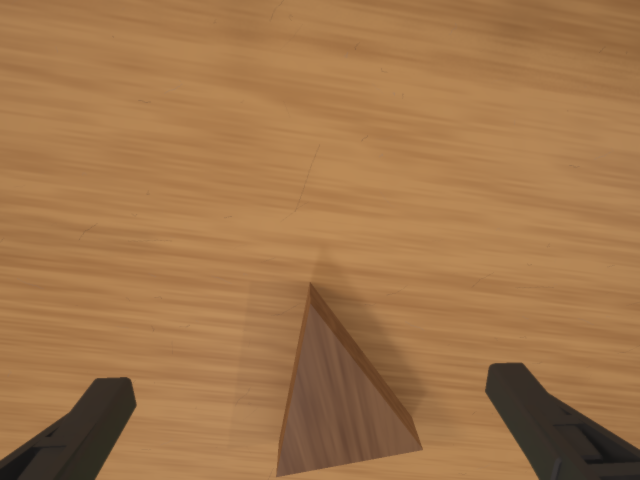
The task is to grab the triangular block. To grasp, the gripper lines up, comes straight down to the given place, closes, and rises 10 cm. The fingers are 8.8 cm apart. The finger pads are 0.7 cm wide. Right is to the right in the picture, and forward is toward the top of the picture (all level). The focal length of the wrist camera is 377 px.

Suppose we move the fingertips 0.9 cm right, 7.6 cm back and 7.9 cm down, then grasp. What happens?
It's held firmly, and lifts cleanly.

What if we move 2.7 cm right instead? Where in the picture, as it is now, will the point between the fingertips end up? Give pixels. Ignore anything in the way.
(418, 382)

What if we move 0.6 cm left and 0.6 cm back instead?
(289, 405)
